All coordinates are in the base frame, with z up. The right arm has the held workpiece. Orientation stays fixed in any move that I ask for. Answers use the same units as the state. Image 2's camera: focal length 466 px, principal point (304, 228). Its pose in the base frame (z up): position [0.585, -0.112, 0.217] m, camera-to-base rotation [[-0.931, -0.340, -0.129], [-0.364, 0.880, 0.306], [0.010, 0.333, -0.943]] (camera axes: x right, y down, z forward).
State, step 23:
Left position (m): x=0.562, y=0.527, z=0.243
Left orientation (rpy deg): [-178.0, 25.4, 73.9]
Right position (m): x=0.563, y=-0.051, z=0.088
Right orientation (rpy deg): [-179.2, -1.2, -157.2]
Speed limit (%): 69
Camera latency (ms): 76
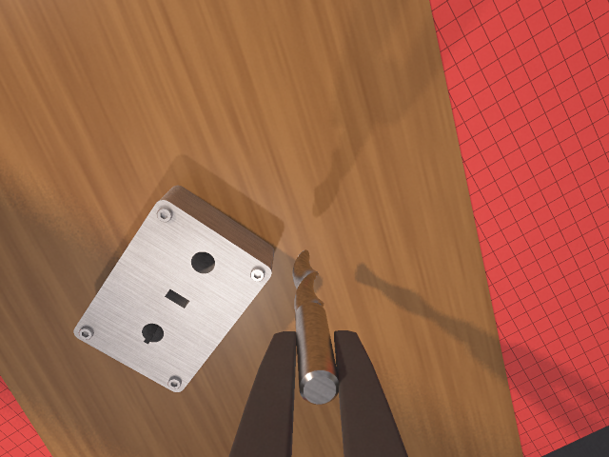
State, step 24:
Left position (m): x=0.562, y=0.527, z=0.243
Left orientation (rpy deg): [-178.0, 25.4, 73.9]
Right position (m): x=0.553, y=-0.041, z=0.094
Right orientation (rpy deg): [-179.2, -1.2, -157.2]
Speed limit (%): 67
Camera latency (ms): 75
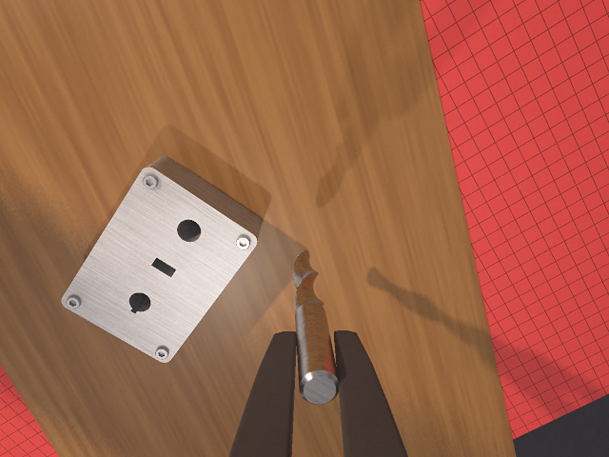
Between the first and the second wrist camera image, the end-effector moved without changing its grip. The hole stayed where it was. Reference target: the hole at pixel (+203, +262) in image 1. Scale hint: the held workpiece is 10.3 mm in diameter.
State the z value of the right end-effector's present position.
0.094
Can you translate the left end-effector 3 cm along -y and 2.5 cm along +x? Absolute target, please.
x=0.587, y=0.497, z=0.243
